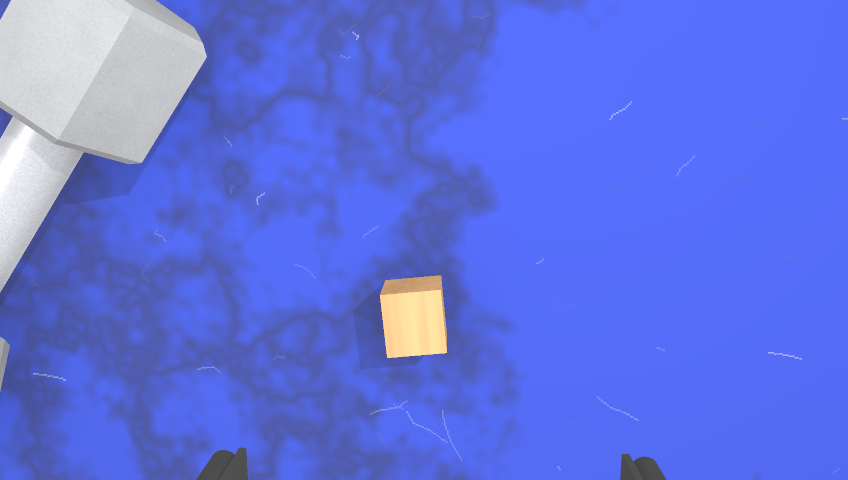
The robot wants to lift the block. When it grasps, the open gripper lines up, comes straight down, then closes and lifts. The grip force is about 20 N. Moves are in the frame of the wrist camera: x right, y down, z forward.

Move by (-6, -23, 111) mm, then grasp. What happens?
It's held firmly, and lifts cleanly.

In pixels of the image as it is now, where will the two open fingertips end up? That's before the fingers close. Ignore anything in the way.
(308, 313) and (522, 315)

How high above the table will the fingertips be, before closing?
7 mm
